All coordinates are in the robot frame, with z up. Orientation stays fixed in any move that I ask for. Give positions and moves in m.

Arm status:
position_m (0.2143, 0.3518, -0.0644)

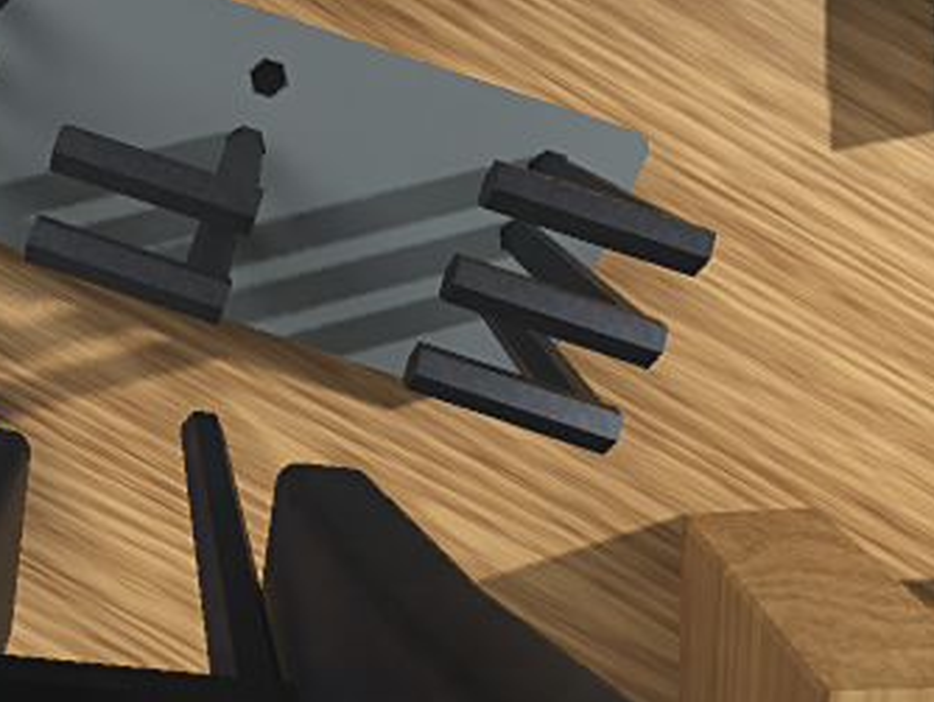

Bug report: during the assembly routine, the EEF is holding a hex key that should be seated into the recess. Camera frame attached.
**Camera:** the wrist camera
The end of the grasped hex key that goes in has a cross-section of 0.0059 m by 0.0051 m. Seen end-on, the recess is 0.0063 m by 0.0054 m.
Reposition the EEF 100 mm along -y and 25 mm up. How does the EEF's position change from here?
(0.0000, -0.1000, 0.0250)
